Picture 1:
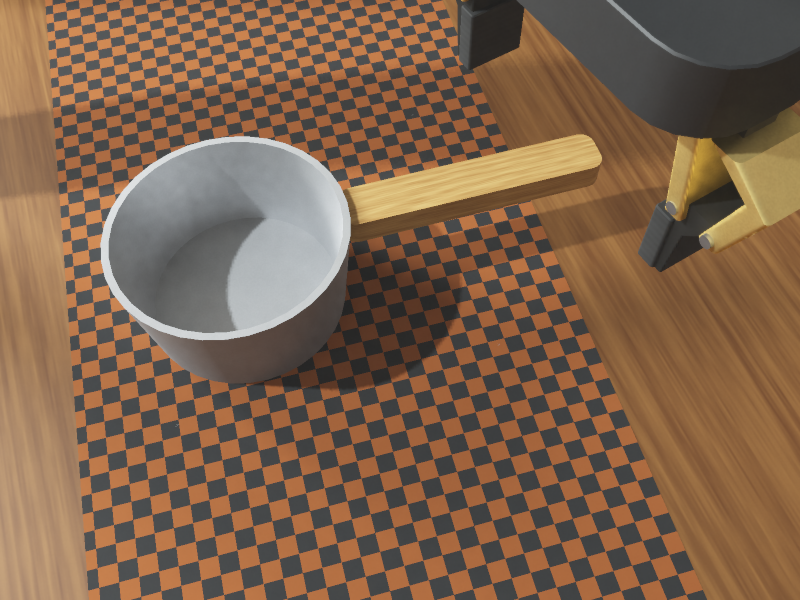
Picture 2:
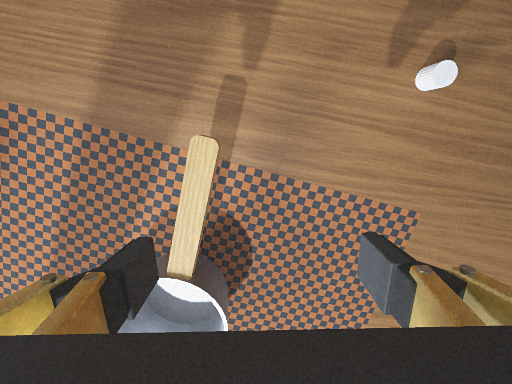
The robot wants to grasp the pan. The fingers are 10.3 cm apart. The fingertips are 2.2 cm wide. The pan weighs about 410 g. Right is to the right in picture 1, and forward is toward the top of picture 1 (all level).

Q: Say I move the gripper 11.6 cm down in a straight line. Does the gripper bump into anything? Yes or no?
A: Yes
